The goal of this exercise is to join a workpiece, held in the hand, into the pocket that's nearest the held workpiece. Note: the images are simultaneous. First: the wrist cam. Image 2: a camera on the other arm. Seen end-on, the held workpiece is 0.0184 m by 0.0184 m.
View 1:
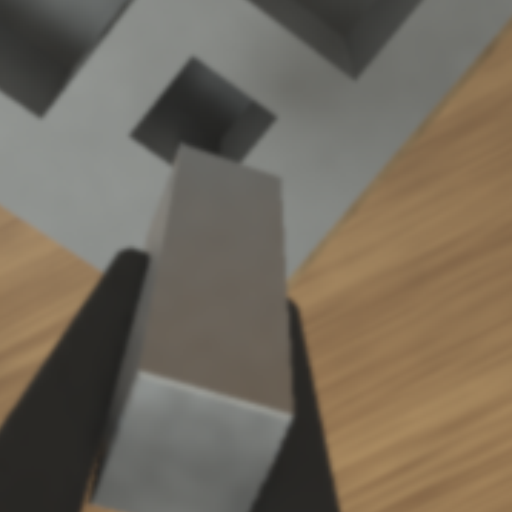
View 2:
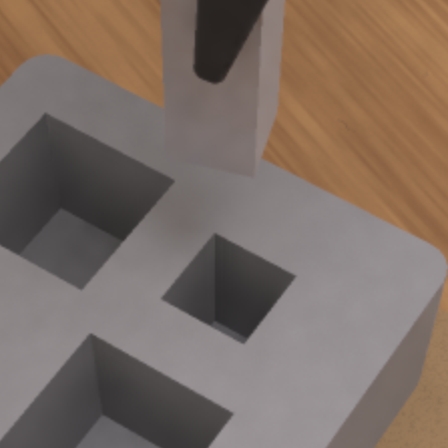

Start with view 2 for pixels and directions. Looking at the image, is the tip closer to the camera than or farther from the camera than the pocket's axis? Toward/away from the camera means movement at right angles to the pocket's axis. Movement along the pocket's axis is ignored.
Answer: farther
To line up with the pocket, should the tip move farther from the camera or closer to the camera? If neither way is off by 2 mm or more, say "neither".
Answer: closer
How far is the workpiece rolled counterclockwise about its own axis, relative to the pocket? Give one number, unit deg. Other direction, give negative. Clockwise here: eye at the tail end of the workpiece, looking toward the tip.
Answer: 17
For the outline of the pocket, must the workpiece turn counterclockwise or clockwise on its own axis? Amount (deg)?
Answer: 17 degrees clockwise
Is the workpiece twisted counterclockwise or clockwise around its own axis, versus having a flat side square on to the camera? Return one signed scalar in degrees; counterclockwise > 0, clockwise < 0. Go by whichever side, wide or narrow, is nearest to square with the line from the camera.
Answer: -15
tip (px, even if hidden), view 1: (213, 205)
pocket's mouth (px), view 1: (203, 126)
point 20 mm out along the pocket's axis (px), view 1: (197, 161)
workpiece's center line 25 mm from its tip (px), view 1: (207, 273)
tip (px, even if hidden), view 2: (222, 136)
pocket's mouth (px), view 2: (228, 287)
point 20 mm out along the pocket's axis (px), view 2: (229, 231)
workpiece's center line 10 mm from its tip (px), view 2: (222, 99)
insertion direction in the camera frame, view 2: [-0.02, 0.43, 0.90]
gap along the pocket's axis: 44.7 mm
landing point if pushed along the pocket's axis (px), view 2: (221, 271)
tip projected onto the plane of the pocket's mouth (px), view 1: (224, 120)
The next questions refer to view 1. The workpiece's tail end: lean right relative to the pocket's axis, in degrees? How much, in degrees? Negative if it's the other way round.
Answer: 1
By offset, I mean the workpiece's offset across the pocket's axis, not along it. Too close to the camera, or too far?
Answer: Too close.
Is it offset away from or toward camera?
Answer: Toward
